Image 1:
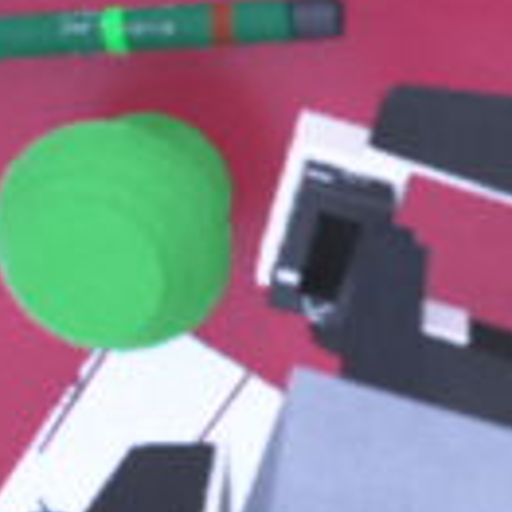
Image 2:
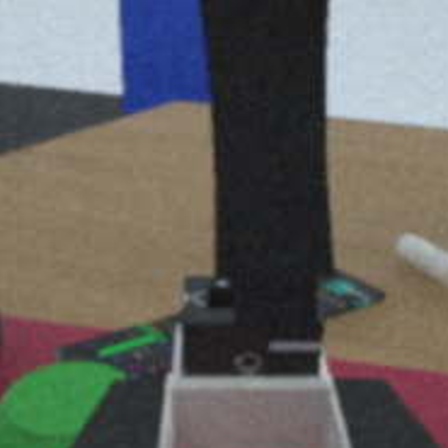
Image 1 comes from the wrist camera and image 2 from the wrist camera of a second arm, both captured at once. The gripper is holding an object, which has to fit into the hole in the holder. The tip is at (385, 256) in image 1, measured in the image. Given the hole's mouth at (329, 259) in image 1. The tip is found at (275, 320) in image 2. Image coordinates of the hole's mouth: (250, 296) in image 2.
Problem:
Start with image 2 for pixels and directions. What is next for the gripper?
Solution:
Swing the object's rear end 4° right, pivoting on its tip. Move the object 3 mm left and 6 mm farther from the camera. Then guide it straight in.
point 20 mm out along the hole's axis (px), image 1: (324, 335)
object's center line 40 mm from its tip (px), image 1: (377, 456)
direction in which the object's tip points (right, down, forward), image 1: [0.03, -0.53, 0.85]
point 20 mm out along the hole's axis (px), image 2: (255, 155)
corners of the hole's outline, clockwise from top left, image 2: (208, 286), (291, 286), (295, 307), (208, 307)
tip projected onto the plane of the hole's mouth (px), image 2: (275, 324)
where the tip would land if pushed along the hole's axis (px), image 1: (384, 254)
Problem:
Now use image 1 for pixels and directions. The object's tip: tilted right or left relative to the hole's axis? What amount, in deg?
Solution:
right, 2°
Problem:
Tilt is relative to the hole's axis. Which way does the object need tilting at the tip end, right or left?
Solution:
Left
